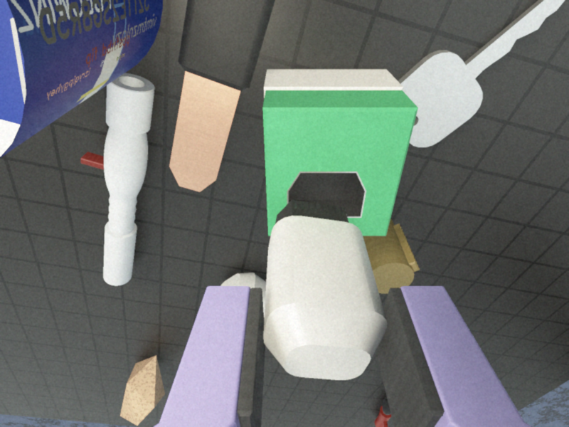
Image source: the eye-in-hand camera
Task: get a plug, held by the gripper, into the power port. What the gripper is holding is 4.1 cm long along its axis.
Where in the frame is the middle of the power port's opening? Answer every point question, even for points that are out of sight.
(326, 195)

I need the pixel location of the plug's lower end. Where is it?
(312, 223)

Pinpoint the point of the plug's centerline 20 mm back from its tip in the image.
(318, 277)

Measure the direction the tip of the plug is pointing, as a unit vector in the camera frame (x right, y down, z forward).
[0.00, -0.61, 0.80]

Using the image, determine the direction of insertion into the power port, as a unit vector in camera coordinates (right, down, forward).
[0.00, -0.61, 0.80]

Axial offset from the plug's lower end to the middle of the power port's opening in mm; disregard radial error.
5 mm

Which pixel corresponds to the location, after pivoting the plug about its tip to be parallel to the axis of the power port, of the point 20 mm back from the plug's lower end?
(318, 277)

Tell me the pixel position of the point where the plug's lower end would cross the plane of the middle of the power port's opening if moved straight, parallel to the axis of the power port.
(311, 212)

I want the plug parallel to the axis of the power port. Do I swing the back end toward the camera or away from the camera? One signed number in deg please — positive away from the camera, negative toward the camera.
0.0

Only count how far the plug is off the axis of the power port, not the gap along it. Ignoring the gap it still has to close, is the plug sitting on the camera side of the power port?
No

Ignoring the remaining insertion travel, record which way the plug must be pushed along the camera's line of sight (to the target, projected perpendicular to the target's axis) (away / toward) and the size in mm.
Toward, 5 mm

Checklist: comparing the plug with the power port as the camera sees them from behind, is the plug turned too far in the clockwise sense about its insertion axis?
Yes
